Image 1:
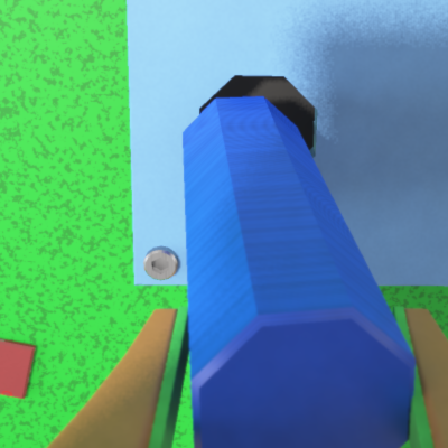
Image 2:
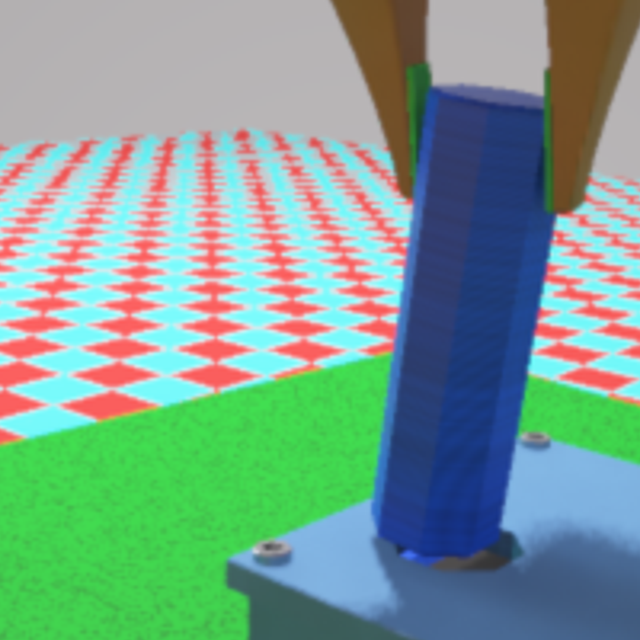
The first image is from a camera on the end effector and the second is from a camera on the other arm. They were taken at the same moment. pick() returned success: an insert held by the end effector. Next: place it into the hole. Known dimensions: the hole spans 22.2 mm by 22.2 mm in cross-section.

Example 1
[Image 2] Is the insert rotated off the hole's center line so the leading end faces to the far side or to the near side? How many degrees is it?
3° to the far side
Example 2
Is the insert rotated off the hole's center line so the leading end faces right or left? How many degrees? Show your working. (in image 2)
Leading end at (433, 529)
50 mm back along its center line: (477, 251)
If it were straight, that would be at (452, 244)
The difference has a component of 25.3 px right
At about 6.23 px/mm, that's 25.3 / 6.23 = 4.1 mm
Its tail end leans asin(4.1 / 50) = 5° that way, so its leading end points left
=> 5° left
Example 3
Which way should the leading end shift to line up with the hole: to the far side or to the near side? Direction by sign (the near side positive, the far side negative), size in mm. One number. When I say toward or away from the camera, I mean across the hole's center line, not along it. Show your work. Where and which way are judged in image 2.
Image 2: leading end at (433, 529), hole at (457, 543)
Image 1: leading end at (240, 150), hole at (258, 132)
Let g be the gap along the axis, d the offset away from image 2's camera, and s the offset to the right in image 2
s ≈ -4.3 mm
In image 2 it looks 2.1 mm out along the axis: 0.91 g + 0.4 d = 2.1
In image 1 it looks 3.3 mm out along the axis: 0.31 g - 0.81 d - 0.5 s = 3.3
Solving: g = 2.5 mm, d = -0.5 mm
=> -0.5
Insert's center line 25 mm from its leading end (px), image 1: (253, 204)
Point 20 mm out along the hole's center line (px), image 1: (259, 170)
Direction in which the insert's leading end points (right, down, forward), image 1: [-0.15, -0.27, 0.95]
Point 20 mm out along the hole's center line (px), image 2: (465, 435)
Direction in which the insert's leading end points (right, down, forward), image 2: [-0.13, 0.92, 0.37]
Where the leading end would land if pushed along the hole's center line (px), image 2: (432, 542)
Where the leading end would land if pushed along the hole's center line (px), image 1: (240, 146)
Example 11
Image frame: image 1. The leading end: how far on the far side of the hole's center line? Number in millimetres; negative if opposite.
2.8
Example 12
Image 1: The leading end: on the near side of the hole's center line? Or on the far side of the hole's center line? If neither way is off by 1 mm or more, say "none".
Far side
